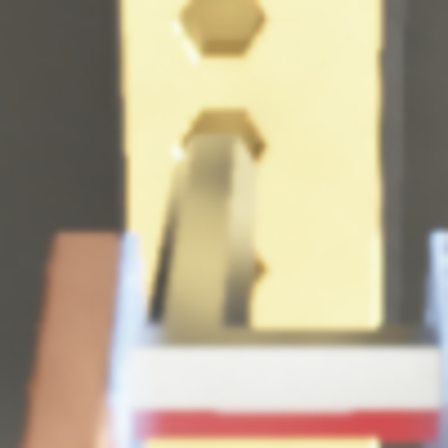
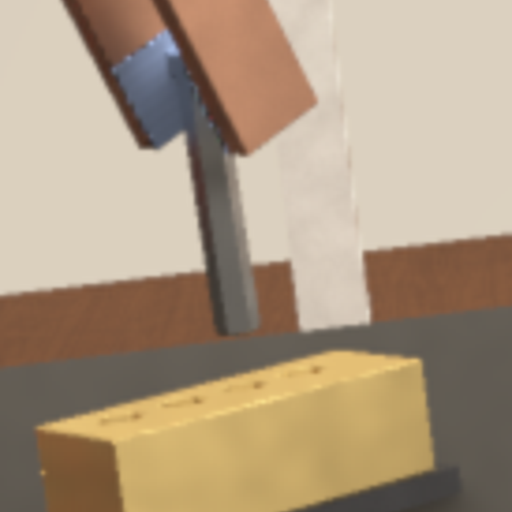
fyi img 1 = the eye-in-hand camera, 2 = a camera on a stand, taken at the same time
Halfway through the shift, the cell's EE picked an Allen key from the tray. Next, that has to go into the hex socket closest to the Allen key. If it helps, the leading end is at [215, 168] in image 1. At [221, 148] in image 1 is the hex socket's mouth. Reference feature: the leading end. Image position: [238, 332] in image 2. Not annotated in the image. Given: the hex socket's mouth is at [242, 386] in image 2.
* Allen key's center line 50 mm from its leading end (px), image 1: [194, 357]
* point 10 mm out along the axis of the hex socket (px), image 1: [216, 173]
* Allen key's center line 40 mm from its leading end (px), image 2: [208, 136]
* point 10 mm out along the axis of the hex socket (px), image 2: [235, 337]
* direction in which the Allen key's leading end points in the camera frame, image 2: [0.12, 0.97, 0.21]
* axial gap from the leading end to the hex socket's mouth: 1.1 cm
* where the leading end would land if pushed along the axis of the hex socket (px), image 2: [245, 385]
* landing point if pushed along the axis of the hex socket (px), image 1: [221, 141]

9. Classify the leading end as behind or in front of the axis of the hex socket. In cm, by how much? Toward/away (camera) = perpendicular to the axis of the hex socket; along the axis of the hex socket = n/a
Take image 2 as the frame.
0.0 cm

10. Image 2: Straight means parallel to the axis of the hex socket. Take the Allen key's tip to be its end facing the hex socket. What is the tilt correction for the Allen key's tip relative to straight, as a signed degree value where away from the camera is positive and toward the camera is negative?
-2°

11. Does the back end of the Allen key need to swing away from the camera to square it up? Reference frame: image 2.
Yes

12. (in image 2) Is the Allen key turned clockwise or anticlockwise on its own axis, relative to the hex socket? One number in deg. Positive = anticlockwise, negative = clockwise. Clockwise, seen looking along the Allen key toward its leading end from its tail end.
0

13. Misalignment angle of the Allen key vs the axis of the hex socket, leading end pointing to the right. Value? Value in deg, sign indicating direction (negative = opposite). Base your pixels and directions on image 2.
1
